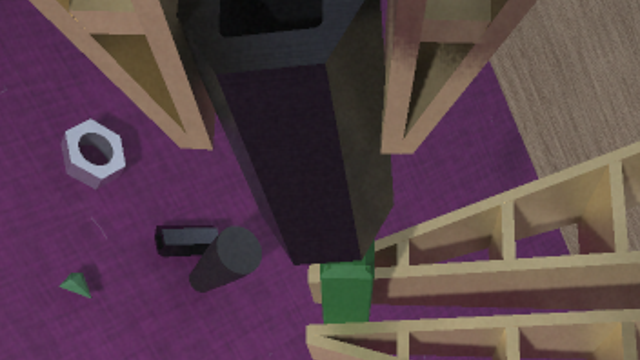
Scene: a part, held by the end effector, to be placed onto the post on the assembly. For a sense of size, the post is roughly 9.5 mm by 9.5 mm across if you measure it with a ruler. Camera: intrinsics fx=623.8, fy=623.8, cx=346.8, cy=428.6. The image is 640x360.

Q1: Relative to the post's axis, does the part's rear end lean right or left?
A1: left
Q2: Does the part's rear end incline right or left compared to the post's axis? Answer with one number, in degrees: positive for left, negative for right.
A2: 7.0
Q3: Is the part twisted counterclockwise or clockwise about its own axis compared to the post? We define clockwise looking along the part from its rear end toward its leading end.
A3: counterclockwise
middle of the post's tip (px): (347, 248)
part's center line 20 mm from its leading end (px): (304, 120)
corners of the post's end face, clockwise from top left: (325, 227), (370, 228), (370, 269), (324, 268)
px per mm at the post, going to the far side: 5.3
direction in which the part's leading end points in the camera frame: [0.11, 0.22, 0.97]
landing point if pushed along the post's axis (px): (328, 249)
